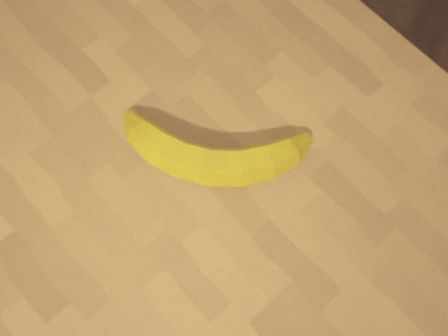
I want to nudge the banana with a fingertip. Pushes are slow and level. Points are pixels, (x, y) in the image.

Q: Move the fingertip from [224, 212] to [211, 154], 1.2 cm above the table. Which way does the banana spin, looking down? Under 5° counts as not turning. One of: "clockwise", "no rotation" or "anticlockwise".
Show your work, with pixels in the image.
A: In the image, it goes mostly up.
The center of mass is at [212, 155].
The push's line passes through the center of mass.
Pushing up, through the center of mass, slides it with almost no turn.
Answer: no rotation
